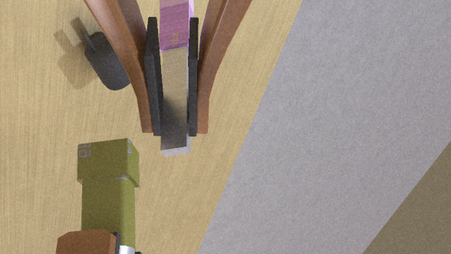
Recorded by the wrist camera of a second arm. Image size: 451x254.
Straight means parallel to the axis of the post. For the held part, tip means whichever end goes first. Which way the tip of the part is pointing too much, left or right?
It points too much to the left.
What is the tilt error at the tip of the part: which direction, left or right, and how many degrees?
Left, 3°
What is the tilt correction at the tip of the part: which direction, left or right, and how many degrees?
Right, 3°
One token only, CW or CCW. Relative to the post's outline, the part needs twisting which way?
CCW
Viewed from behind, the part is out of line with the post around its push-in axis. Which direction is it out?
Clockwise
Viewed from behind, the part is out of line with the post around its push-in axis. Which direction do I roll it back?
Counterclockwise
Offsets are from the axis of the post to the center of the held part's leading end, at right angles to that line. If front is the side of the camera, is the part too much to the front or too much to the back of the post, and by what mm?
Too much to the front, 1 mm.
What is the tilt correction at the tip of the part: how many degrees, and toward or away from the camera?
5° away from the camera
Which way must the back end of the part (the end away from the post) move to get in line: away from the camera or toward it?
Toward it
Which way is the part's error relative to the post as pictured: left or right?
Left
